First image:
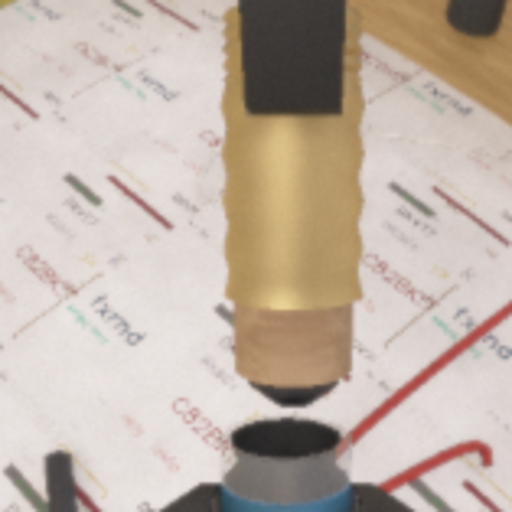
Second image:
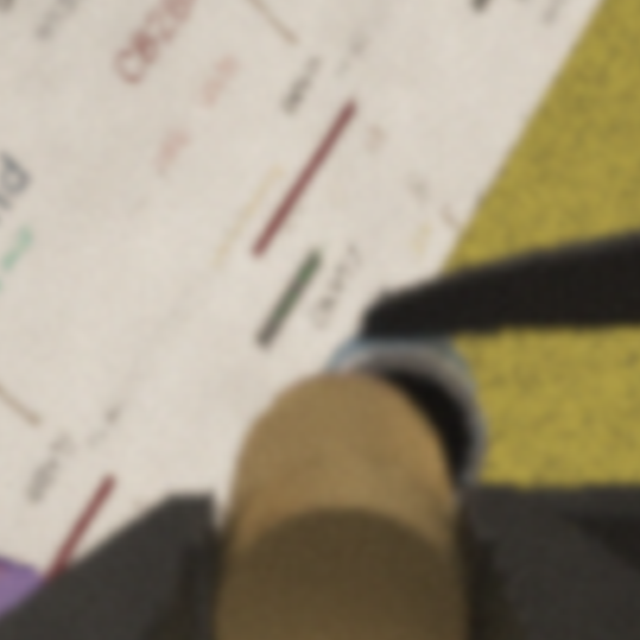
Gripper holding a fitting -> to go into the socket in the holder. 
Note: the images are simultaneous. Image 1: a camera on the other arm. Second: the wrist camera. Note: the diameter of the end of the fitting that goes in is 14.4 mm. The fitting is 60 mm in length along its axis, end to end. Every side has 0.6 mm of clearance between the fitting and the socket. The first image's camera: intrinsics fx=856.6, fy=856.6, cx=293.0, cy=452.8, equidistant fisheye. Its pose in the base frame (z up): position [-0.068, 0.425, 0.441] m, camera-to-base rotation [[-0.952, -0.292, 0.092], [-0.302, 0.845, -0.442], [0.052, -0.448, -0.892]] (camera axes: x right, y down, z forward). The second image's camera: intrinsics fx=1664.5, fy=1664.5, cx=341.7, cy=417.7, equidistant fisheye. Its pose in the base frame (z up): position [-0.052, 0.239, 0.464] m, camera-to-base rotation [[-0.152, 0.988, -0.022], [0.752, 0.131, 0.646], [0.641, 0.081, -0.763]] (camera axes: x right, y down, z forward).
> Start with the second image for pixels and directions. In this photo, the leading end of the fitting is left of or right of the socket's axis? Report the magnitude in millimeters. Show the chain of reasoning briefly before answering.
Tip at (337, 442), socket at (397, 443)
Gap along the axis ≈ 3.5 mm
Pushed straight in, it lands at (338, 434)
Its miss has a component of 59.4 px left
Scale that way ≈ 8.91 px/mm
Offset = 59.4 / 8.91 = 6.7 mm
So: 6.7 mm left
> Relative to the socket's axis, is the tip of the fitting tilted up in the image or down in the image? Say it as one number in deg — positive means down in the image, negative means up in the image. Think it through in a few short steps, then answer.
Tip at (337, 442)
50 mm back along its center line: (340, 583)
If it were straight, that would be at (323, 584)
The difference has a component of 0.9 px up in the image
At about 11.69 px/mm, that's 0.9 / 11.69 = 0.1 mm
Its back end leans asin(0.1 / 50) = 0° that way
So: 0
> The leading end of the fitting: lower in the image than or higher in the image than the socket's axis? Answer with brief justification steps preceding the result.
Tip at (337, 442), socket at (397, 443)
Gap along the axis ≈ 3.5 mm
Pushed straight in, it lands at (338, 434)
Its miss has a component of 7.9 px up in the image
Scale that way ≈ 8.67 px/mm
Offset = 7.9 / 8.67 = 0.9 mm
So: higher
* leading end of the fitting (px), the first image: (293, 401)
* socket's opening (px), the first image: (285, 436)
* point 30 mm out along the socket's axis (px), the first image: (284, 240)
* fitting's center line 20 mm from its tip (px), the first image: (293, 277)
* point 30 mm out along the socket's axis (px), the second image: (401, 516)
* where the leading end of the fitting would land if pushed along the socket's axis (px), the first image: (293, 422)
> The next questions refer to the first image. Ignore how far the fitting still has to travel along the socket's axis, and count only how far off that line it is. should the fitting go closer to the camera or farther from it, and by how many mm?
closer to the camera, 6.6 mm
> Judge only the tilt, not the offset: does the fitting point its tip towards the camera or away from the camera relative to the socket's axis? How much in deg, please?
2° away
